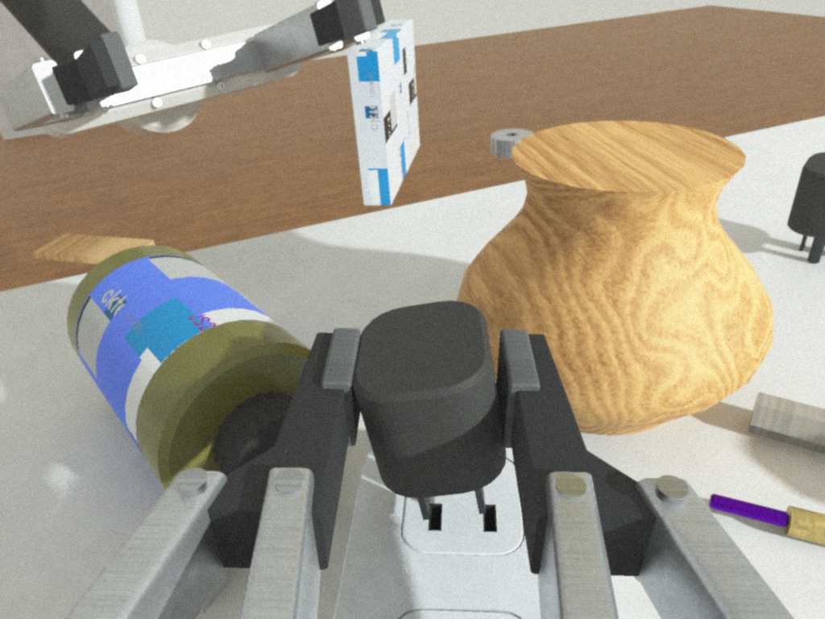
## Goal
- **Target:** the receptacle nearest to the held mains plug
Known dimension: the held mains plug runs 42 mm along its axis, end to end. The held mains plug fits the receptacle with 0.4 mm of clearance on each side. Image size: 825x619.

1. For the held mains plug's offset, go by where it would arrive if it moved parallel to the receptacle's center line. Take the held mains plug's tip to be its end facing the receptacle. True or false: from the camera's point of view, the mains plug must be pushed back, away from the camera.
True
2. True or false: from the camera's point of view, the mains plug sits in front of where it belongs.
True
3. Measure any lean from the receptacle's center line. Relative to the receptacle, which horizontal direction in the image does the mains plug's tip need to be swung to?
Left
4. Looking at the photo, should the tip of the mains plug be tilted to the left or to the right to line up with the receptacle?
To the left.
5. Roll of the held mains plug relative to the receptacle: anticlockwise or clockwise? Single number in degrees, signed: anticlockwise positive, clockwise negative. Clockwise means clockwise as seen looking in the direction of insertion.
+2.6
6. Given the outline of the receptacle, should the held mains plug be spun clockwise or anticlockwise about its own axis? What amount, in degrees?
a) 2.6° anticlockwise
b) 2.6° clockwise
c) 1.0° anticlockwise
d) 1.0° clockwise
b
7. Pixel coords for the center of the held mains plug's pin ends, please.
[453, 489]
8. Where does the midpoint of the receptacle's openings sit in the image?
[462, 500]
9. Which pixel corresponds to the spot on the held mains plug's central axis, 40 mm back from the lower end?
[422, 352]
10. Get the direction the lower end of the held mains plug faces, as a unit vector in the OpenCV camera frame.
[0.19, 0.84, 0.50]
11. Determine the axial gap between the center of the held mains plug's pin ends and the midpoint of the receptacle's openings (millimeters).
4.9 mm
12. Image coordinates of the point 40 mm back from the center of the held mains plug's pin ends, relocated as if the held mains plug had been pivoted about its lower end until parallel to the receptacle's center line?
[448, 352]
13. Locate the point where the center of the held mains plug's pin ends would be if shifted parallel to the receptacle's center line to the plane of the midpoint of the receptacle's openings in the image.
[454, 503]
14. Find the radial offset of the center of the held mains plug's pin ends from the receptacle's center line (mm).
2.3 mm
